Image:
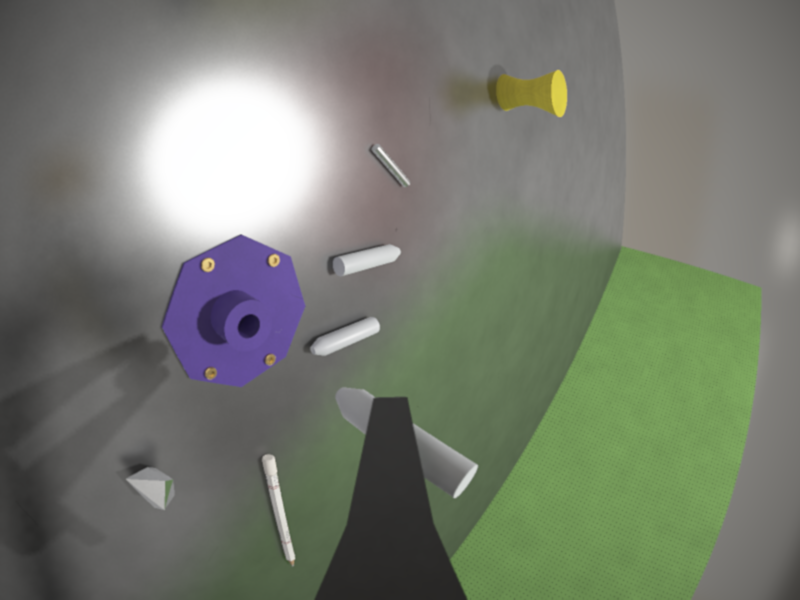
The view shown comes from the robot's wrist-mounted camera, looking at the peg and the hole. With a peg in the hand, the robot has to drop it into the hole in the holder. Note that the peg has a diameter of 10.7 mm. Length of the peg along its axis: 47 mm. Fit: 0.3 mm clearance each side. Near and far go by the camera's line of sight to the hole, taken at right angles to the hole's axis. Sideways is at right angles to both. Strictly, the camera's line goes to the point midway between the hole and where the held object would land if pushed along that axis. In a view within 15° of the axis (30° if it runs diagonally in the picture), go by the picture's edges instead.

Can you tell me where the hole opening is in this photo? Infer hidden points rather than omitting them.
(249, 326)
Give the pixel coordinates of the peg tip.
(340, 393)
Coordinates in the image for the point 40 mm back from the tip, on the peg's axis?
(443, 467)
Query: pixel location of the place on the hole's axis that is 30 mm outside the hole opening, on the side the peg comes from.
(284, 352)
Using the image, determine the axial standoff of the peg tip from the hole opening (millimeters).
64 mm
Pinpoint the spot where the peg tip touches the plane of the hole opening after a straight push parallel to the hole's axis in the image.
(247, 326)
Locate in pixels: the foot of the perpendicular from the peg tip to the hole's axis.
(342, 392)
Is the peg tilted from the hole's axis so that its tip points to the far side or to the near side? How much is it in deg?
Near side, 7°
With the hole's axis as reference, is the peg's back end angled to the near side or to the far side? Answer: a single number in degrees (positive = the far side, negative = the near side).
7
